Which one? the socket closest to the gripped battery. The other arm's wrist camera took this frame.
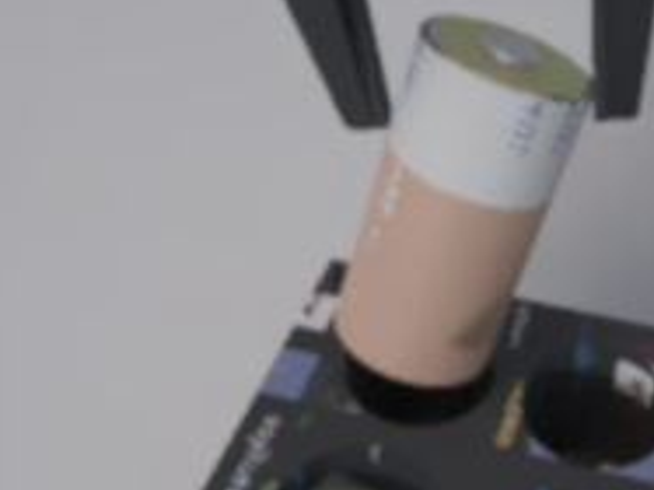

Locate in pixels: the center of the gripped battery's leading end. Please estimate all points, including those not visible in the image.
[412, 335]

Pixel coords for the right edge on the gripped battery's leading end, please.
[487, 350]

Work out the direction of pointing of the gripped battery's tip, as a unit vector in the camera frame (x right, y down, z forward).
[-0.34, 0.79, 0.51]

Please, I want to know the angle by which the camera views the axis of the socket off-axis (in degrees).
40 deg

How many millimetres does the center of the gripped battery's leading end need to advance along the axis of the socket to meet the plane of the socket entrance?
9 mm

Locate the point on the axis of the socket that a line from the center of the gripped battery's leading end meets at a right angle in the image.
[419, 331]

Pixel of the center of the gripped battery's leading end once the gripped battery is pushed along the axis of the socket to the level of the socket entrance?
[414, 369]

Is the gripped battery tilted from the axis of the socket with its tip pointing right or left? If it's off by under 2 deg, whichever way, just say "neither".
Left

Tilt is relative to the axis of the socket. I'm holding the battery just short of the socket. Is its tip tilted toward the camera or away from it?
Toward the camera.

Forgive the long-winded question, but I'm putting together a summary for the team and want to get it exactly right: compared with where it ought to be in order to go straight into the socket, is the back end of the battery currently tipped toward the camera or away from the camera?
Away
